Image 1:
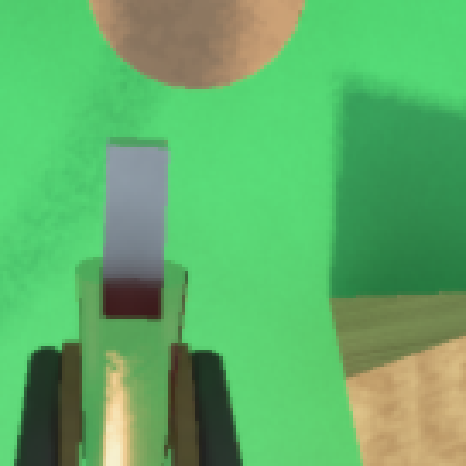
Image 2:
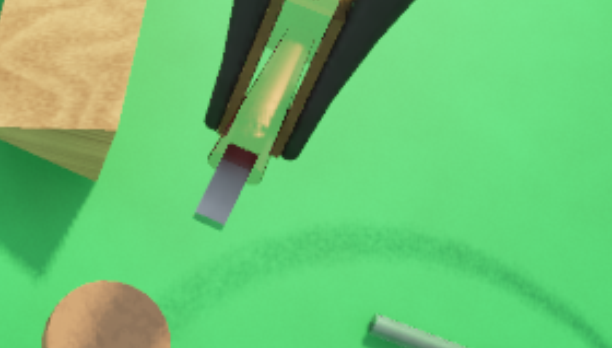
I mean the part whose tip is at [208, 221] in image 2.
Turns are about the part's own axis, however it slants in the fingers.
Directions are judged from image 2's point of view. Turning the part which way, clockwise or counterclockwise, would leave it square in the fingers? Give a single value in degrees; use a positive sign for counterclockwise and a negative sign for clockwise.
0.0
